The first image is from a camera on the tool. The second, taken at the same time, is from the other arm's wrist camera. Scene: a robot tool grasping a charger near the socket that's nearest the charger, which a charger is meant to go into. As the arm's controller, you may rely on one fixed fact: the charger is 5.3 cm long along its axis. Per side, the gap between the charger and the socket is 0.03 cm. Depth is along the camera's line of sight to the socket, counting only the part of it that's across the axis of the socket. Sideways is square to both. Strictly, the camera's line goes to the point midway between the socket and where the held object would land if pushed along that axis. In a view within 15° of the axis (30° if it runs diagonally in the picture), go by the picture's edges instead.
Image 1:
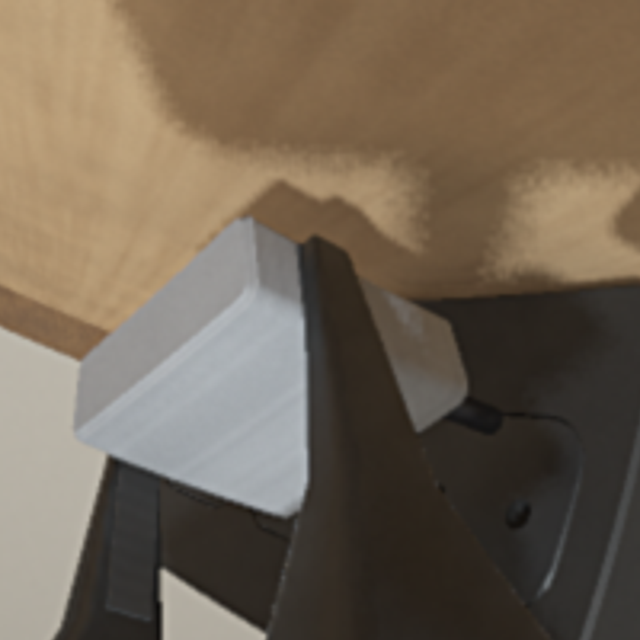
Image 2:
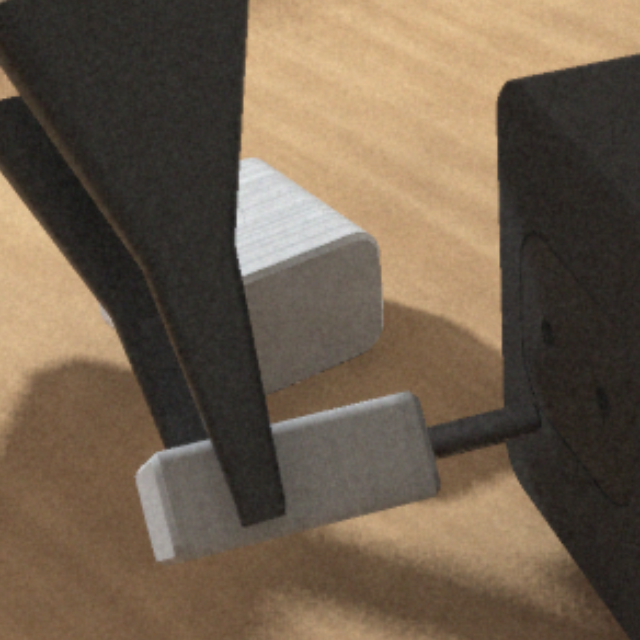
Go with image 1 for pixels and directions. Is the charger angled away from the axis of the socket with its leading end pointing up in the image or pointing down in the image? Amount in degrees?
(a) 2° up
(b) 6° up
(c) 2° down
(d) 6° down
c
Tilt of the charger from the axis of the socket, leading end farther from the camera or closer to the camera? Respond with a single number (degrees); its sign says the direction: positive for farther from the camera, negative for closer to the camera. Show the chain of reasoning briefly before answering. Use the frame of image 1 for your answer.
Leading end at (446, 455)
50 mm back along its center line: (171, 341)
If it were straight, that would be at (156, 352)
The difference has a component of 9.2 px closer to the camera
At about 3.21 px/mm, that's 9.2 / 3.21 = 2.9 mm
Its tail end leans asin(2.9 / 50) = 3° that way, so its leading end points farther from the camera
So: 3
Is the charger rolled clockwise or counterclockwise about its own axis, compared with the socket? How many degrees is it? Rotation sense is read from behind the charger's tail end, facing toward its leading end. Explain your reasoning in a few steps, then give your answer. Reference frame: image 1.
Across its leading end, its midline runs from (391, 490) to (504, 414)
Matched to the socket, that would run from (395, 446) to (503, 464)
So it's rolled about 39° counterclockwise
So: counterclockwise, 39°
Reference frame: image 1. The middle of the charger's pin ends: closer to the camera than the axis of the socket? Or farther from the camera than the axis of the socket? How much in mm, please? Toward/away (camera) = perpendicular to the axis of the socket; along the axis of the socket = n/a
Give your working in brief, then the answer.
Image 1: leading end at (446, 455), socket at (473, 505)
Image 2: leading end at (521, 421), socket at (574, 368)
Let g be the gap along the axis, d the offset away from image 1's camera, and s the offset downward in image 1
s ≈ -6.6 mm
In image 1 it looks 6.3 mm out along the axis: 0.71 g + 0.7 d + 0.02 s = 6.3
In image 2 it looks 9.3 mm out along the axis: 0.94 g - 0.26 d - 0.22 s = 9.3
Solving: g = 8.5 mm, d = 0.6 mm
So: farther, 0.6 mm
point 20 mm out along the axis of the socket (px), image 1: (376, 480)
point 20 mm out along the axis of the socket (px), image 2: (443, 402)
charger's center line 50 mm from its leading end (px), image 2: (174, 509)
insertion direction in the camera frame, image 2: [0.91, -0.24, 0.34]
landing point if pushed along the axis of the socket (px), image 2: (575, 407)
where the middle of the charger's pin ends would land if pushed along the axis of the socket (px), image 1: (484, 466)
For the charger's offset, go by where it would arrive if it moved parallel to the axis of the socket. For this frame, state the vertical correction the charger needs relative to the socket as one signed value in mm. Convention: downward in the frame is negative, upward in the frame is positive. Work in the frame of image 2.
+5.4 mm
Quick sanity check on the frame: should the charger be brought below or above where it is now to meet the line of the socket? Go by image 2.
Above
